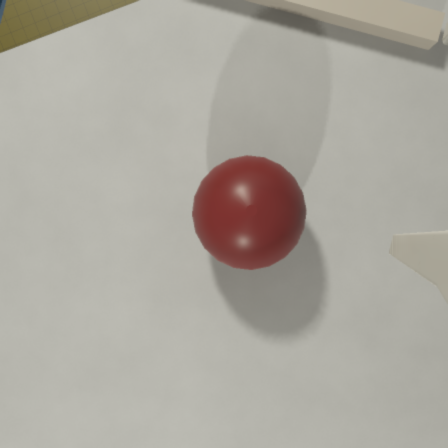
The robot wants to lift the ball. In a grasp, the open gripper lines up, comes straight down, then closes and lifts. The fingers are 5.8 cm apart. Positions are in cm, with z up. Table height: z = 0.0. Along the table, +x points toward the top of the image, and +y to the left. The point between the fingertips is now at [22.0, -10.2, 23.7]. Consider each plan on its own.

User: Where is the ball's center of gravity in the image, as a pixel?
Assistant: [249, 212]

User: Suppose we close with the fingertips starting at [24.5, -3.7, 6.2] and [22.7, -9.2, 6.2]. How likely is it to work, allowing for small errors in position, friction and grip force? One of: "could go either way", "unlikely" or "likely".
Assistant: unlikely

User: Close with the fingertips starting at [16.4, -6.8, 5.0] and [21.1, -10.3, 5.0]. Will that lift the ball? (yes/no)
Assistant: no
